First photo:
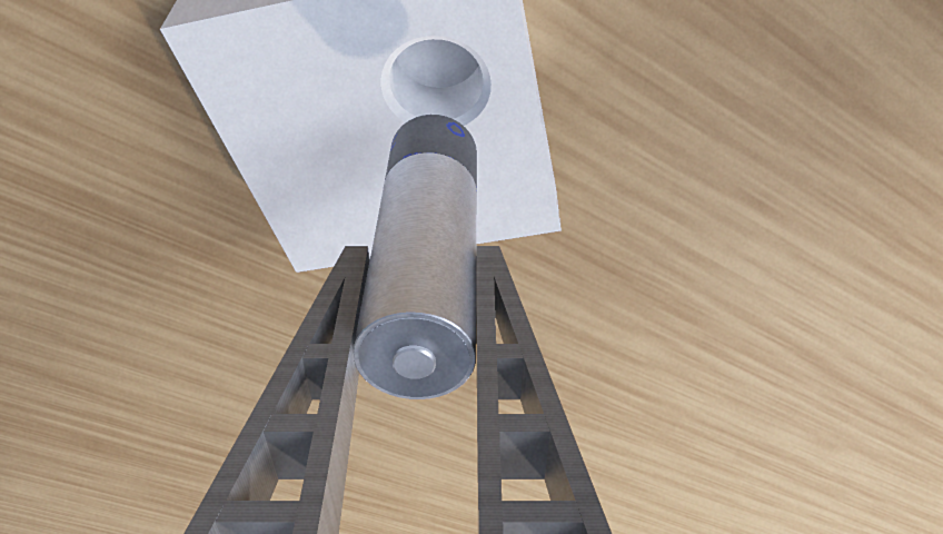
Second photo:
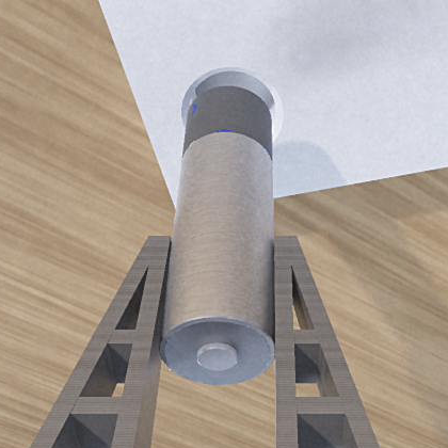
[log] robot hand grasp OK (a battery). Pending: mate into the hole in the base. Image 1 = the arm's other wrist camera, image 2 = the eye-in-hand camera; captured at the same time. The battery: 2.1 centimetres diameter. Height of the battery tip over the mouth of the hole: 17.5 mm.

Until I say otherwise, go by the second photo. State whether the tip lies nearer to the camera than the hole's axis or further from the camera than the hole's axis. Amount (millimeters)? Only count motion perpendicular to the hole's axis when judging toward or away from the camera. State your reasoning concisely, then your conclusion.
The second photo: tip at (229, 121), hole at (232, 115)
The first photo: tip at (433, 152), hole at (436, 86)
Let g be the gap along the axis, d the offset away from the second photo's camera, and s the offset to the right in the second photo
s ≈ -0.6 mm
In the second photo it looks 1.6 mm out along the axis: 0.47 g + 0.88 d = 1.6
In the first photo it looks 15.7 mm out along the axis: 0.54 g - 0.84 d - 0.02 s = 15.7
Solving: g = 17.4 mm, d = -7.5 mm
=> 7.5 mm nearer
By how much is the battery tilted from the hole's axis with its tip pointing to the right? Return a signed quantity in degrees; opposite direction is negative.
-1
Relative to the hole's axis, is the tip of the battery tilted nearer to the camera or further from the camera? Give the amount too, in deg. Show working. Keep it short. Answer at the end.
If it were straight, the battery would be seen about 29° from end-on
It's seen about 36° from end-on
Its back end leans 36 - 29 = 7° further from the camera, so its tip points nearer to the camera
=> 7° nearer
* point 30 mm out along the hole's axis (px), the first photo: (431, 159)
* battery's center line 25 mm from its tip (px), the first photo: (428, 210)
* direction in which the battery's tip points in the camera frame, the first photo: [0.01, -0.62, 0.78]
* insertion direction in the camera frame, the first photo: [0.00, -0.72, 0.70]
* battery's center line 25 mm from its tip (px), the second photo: (226, 188)
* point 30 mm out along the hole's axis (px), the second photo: (227, 174)
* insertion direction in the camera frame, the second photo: [0.00, -0.63, 0.78]
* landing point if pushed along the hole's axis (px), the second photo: (232, 89)
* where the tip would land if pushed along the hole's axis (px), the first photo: (436, 111)
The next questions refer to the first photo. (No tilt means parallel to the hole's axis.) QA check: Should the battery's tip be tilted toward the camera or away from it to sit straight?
The tip should be tilted 7° toward the camera.
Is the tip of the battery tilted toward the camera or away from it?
away
